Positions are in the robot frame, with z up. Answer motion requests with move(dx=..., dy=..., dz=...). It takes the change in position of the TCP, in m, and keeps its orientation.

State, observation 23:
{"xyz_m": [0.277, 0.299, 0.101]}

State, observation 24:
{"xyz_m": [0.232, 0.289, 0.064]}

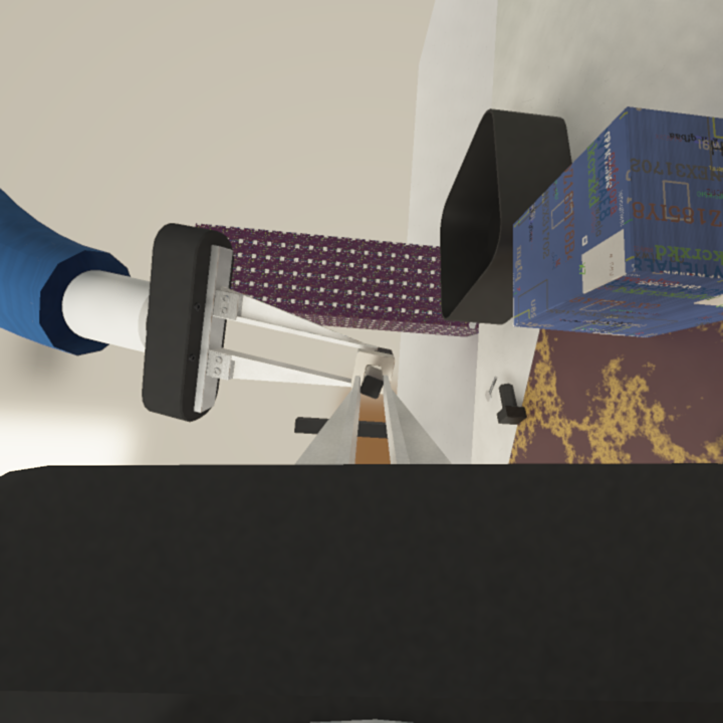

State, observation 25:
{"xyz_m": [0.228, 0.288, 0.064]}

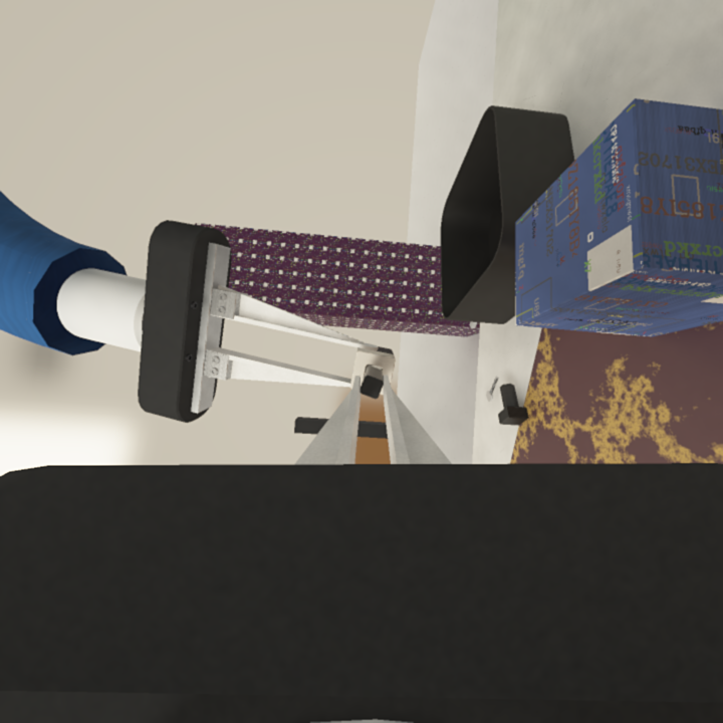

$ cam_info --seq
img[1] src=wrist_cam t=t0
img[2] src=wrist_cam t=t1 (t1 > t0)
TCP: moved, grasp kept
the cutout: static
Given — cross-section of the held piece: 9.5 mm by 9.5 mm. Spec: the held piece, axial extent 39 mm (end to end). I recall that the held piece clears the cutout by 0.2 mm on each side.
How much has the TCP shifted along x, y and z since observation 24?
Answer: [-0.004, -0.001, 0.000]
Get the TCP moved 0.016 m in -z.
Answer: move(dx=0.000, dy=0.000, dz=-0.016)
